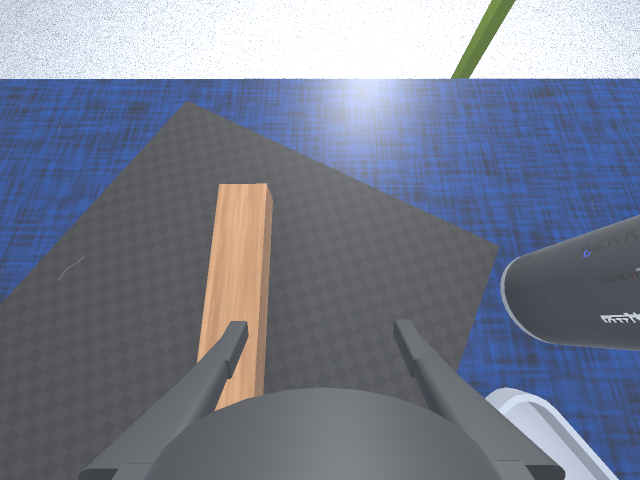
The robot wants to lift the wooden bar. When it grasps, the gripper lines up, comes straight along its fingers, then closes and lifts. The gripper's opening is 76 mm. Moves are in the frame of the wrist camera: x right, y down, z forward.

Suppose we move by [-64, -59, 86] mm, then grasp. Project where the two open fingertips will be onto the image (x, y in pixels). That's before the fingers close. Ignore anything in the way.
[201, 225] and [290, 224]

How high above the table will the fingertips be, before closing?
13 mm

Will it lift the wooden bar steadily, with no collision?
Yes.

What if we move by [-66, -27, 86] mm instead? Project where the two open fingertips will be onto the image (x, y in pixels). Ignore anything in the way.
[199, 262] and [287, 261]

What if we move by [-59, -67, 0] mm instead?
[135, 201] and [280, 200]

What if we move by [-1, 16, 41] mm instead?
[262, 331] and [374, 330]

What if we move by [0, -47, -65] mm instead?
[182, 238] and [461, 236]

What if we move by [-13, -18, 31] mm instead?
[241, 283] and [358, 283]

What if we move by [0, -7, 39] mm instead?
[264, 298] and [376, 297]

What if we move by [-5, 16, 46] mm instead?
[259, 329] and [367, 328]

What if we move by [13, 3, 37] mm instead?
[282, 314] and [396, 313]
